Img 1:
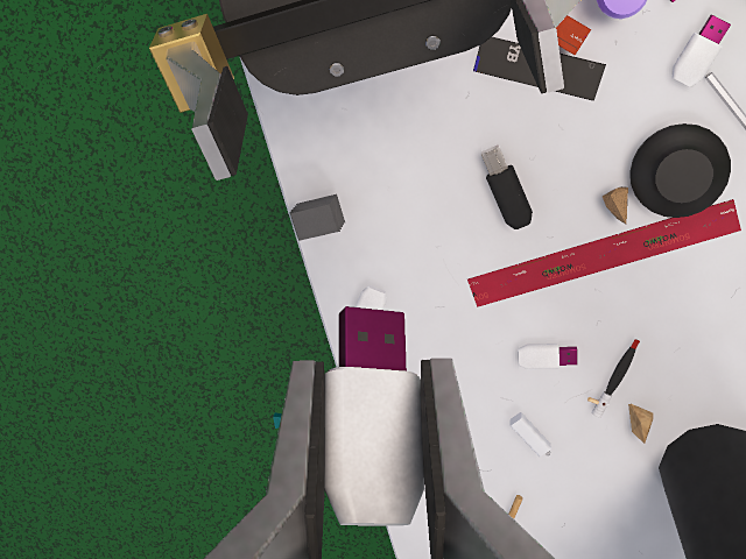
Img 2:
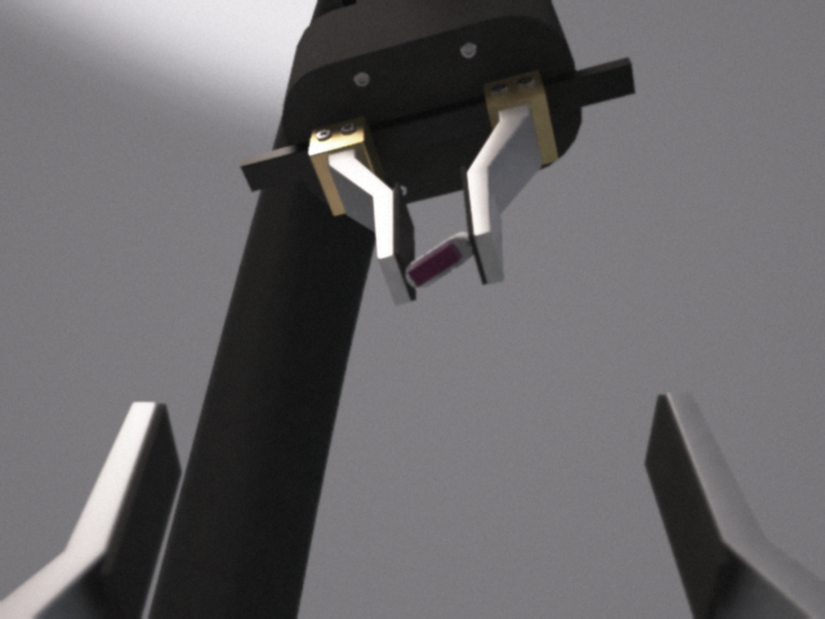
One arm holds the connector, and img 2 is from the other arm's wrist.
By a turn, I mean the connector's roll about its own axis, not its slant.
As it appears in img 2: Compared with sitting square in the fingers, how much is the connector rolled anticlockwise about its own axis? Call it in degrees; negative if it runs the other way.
+20

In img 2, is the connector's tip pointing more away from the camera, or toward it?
toward
